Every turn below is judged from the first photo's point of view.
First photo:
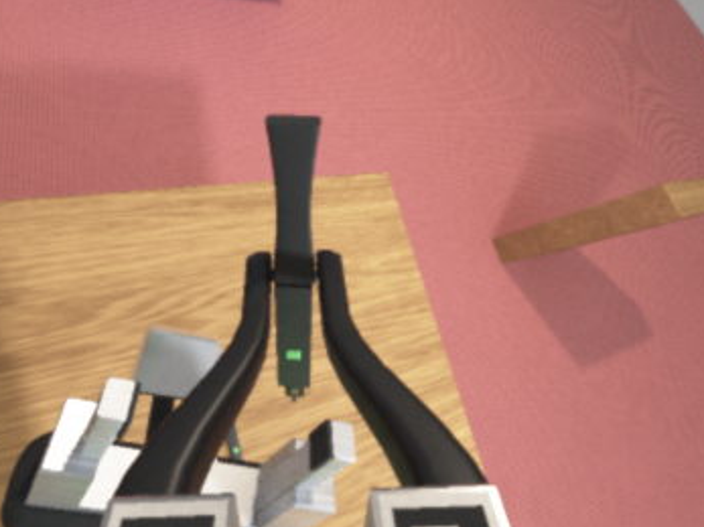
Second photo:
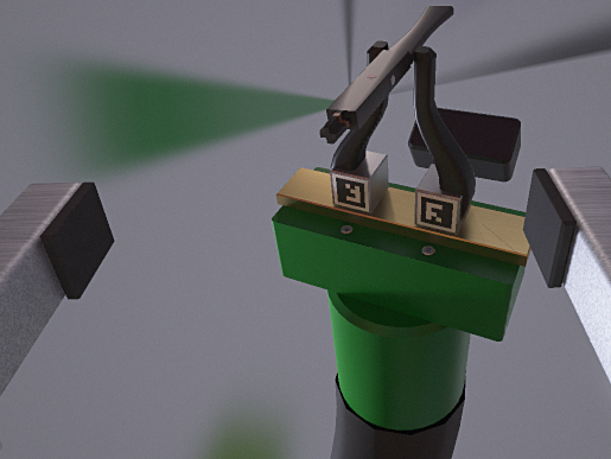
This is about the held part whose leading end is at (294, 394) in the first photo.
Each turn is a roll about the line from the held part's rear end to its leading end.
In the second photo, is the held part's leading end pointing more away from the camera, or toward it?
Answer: toward

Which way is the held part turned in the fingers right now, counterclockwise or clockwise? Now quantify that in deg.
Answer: clockwise, 6°

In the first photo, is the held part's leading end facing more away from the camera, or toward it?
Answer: away
